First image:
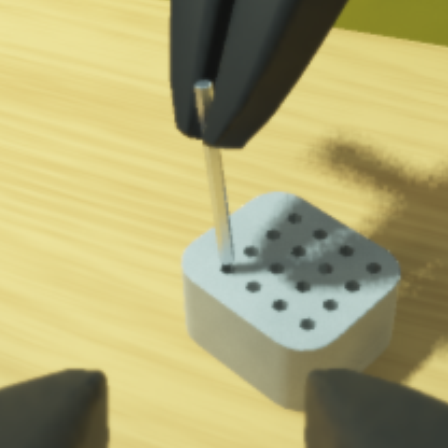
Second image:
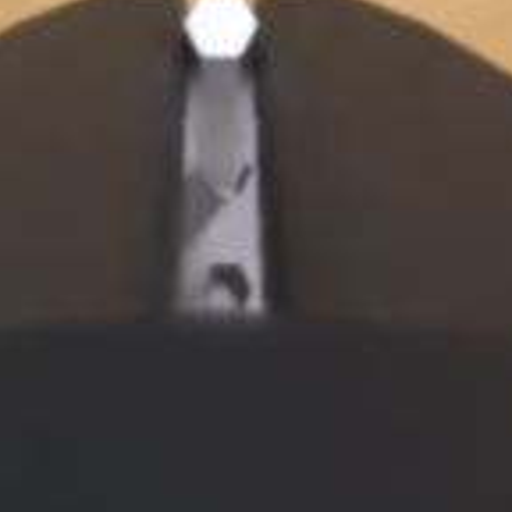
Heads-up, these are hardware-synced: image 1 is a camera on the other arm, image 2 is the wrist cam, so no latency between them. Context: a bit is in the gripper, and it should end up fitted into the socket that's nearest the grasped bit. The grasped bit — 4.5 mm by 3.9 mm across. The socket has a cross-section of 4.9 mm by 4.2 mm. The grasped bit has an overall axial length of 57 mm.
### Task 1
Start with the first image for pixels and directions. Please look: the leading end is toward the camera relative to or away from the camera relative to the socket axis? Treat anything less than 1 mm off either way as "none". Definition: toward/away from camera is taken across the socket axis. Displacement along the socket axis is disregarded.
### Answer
none
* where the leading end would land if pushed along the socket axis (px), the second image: (226, 171)
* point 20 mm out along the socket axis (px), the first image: (226, 218)
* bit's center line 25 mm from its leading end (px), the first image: (217, 188)
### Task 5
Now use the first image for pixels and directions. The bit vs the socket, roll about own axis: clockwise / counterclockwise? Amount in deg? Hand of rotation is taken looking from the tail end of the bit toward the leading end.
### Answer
0°
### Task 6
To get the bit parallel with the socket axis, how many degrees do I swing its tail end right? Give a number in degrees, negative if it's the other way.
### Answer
5
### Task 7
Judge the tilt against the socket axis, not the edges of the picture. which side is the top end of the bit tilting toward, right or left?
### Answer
left
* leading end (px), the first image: (227, 260)
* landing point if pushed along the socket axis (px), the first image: (227, 268)
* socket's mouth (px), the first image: (227, 268)
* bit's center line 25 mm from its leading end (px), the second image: (220, 116)
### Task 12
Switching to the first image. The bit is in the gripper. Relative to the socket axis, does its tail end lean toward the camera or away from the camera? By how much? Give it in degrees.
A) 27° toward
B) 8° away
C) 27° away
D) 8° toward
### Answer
B
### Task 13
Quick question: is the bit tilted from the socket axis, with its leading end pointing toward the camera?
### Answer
yes
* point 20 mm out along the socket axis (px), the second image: (185, 125)
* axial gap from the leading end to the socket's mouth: 3.3 mm
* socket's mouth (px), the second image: (226, 171)
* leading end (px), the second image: (220, 164)
